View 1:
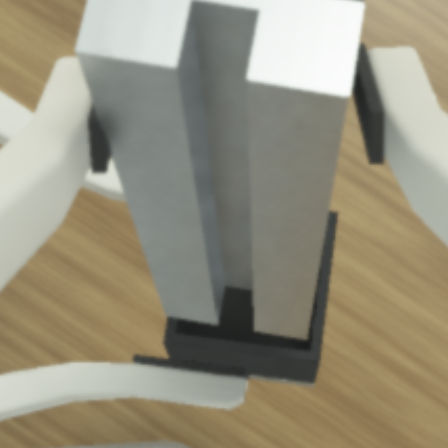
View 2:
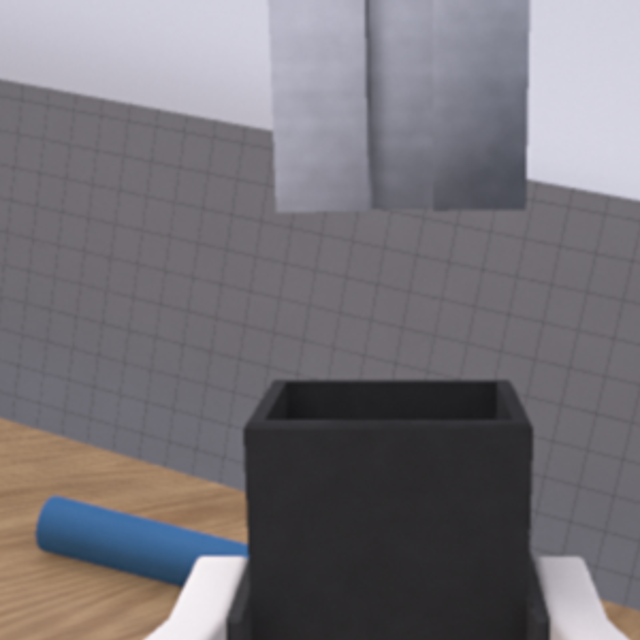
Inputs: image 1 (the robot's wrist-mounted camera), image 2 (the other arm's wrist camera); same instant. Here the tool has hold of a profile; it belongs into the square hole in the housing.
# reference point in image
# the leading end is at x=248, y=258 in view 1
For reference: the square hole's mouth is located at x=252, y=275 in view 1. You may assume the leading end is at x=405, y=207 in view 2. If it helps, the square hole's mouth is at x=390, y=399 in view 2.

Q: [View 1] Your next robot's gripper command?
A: Move the profile 1.3 mm toward the top of the picture. Then slide it straight in.

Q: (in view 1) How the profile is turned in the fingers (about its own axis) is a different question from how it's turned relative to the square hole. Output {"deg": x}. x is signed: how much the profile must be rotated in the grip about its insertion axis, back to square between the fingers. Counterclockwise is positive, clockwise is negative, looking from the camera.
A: {"deg": 12}

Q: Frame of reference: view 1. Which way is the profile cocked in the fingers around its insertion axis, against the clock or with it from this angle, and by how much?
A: With the clock, 12°

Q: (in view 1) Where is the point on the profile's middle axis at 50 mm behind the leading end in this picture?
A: x=244, y=144

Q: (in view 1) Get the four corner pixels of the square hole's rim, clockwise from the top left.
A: x=196, y=202, x=327, y=219, x=310, y=351, x=174, y=333

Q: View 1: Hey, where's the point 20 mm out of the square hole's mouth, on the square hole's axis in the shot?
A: x=251, y=243

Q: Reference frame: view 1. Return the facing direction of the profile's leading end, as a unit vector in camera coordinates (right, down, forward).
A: [-0.03, 0.36, 0.93]

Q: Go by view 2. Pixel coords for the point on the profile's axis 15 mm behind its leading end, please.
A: x=403, y=19

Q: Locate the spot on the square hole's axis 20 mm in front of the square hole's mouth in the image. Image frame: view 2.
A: x=389, y=168

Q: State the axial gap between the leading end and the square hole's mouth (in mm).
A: 16.8 mm

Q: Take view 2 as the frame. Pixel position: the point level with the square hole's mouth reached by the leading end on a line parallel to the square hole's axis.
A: x=405, y=399

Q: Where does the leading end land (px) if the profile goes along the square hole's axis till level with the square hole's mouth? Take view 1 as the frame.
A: x=249, y=284
